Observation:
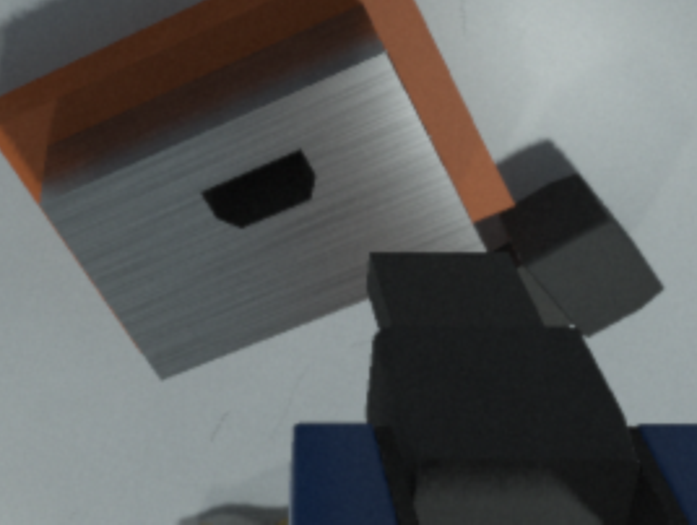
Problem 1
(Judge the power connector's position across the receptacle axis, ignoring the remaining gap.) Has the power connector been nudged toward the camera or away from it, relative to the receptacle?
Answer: Toward it
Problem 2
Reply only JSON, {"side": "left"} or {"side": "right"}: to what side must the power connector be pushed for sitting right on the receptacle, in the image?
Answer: {"side": "left"}
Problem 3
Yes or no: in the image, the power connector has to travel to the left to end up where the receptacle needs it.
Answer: Yes
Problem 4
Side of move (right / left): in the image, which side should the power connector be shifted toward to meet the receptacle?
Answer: Left
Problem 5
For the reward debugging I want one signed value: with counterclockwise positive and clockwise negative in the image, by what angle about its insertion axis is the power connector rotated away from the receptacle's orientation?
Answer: -28°
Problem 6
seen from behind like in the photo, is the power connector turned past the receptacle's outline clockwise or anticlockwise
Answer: clockwise
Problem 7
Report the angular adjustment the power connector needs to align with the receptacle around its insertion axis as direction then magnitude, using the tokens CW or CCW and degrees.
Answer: CCW 28
